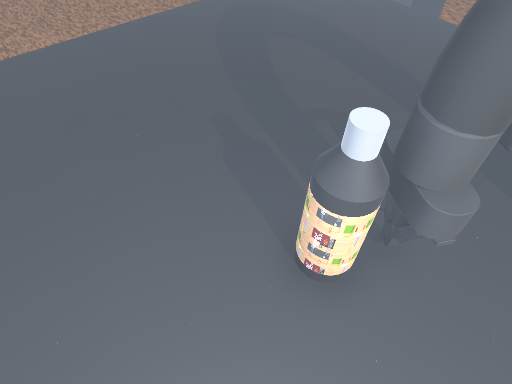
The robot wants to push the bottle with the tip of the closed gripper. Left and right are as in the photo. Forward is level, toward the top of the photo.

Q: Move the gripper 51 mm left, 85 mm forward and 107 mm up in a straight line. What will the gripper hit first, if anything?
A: Nothing
